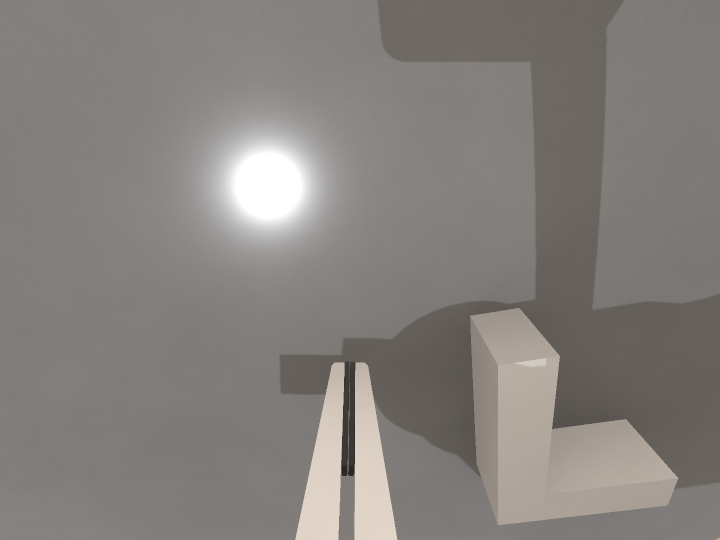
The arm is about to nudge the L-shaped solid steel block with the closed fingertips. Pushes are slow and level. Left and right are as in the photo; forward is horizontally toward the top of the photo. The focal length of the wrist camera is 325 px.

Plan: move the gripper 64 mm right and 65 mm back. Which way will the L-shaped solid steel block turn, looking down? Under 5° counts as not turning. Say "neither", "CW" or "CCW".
CCW

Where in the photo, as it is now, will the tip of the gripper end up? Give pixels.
(504, 485)

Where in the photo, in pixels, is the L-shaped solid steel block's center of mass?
(537, 440)

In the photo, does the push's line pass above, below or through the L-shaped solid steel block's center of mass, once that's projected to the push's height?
Below it
